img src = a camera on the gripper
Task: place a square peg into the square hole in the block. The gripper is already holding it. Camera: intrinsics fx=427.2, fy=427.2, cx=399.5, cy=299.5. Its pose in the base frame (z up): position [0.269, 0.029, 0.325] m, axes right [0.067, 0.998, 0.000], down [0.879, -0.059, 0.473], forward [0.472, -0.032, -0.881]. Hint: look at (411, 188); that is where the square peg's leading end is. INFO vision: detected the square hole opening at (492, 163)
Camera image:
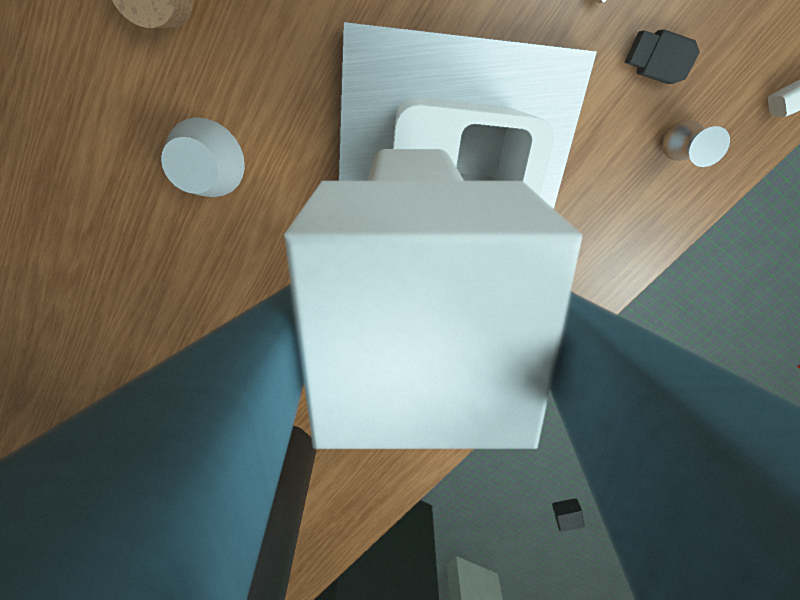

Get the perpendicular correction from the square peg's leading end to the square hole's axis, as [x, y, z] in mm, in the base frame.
[-3.9, 38.6, 0.0]

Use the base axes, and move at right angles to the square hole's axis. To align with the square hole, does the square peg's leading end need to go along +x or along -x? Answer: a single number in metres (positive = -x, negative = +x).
0.0039

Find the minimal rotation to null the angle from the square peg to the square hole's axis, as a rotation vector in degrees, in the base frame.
[0, 0, 0]

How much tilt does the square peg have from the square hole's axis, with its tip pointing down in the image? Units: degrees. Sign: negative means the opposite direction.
0

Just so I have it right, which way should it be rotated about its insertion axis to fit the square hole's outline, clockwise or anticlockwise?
Clockwise

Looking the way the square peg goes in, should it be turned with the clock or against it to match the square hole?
With it

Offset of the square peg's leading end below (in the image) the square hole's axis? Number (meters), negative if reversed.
0.0064

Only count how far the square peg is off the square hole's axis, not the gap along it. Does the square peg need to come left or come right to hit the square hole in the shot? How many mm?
Right, 38.2 mm

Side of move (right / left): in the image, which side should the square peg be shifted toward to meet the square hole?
Right

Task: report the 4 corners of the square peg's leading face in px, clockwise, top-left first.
(373, 149), (451, 149), (447, 224), (375, 224)

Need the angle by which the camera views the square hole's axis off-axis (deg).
16

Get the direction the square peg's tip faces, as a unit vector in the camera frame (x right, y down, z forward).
[0.00, -0.47, 0.88]

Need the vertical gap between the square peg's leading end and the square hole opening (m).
0.0213

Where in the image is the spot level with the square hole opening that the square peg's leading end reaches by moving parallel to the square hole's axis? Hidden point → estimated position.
(410, 177)

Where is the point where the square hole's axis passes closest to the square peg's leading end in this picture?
(501, 173)

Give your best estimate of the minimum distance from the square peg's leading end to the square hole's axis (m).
0.0388
